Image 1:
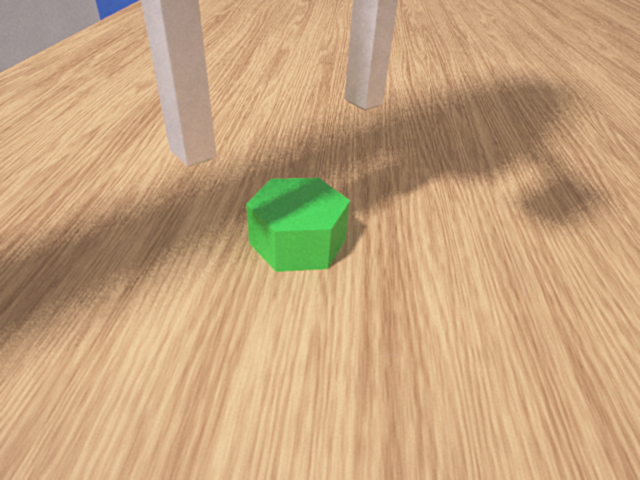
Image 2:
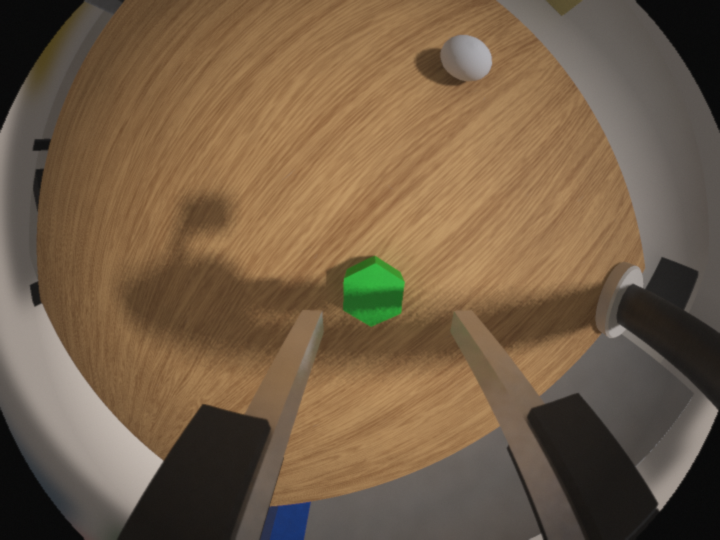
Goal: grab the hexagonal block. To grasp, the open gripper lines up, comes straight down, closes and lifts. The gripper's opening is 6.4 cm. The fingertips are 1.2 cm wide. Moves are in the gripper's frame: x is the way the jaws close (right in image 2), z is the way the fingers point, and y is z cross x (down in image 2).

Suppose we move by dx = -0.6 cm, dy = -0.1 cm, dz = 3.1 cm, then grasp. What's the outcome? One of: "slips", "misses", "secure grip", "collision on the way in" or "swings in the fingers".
misses

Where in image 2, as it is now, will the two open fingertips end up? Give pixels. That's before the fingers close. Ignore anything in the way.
[323, 294] and [427, 295]
